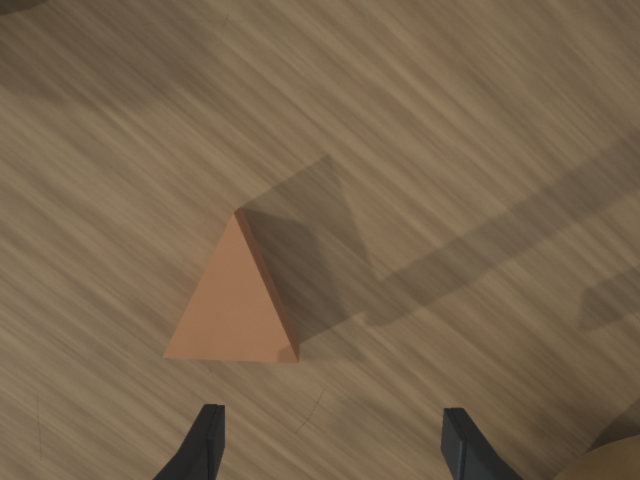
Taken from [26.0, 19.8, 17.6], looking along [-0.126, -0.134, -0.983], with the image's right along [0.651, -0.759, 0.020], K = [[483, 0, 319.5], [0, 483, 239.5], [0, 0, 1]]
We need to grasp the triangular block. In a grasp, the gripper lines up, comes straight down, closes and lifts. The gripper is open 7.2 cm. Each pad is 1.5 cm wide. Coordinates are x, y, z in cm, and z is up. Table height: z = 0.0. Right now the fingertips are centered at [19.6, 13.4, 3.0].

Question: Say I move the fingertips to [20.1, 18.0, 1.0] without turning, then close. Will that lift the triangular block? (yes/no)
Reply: yes
